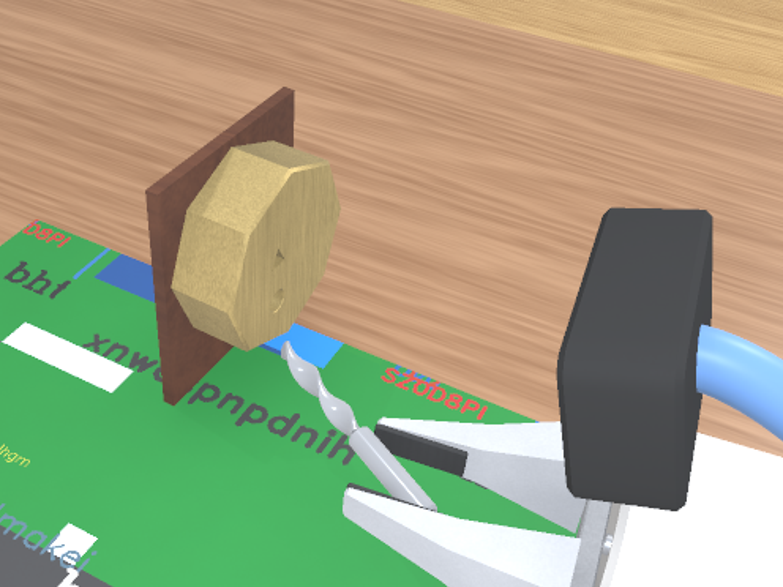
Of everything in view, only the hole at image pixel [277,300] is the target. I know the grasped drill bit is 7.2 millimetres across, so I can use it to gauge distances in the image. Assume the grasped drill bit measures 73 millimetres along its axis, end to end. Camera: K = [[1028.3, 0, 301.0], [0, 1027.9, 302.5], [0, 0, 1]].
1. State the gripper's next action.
Tilt the grasped drill bit's rear end 19.0° toward the top of the picture and 19.4° further from the camera, pivoting on its leading end. Move the grasped drill bit 12.9 mm toward the top of the picture and 7.3 mm further from the camera. Then guide it straight in.
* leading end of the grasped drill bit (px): (285, 349)
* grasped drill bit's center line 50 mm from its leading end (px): (377, 458)
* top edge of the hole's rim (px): (282, 289)
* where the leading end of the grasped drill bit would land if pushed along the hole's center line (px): (252, 334)
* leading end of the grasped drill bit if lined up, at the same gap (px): (310, 315)
